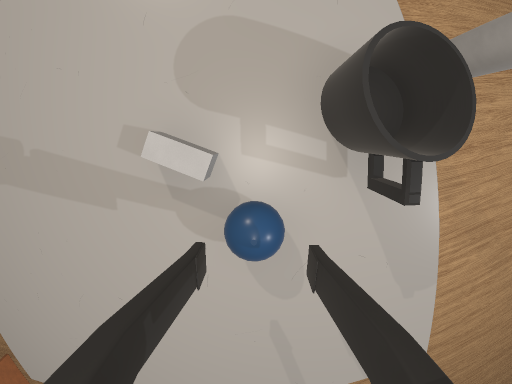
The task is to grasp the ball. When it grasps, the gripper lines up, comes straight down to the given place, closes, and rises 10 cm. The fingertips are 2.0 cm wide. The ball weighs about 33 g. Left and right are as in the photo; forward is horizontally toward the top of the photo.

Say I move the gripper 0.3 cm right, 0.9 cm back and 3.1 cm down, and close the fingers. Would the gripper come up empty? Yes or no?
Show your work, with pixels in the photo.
Open fingertips: [218, 250] and [303, 252]
Their height above the table: 4.2 cm
Way in: clear.
The fingers overlap it by 0.5 cm from their tips.
They meet a corner or a slope.
That's too steep for friction to hold.
Answer: Yes
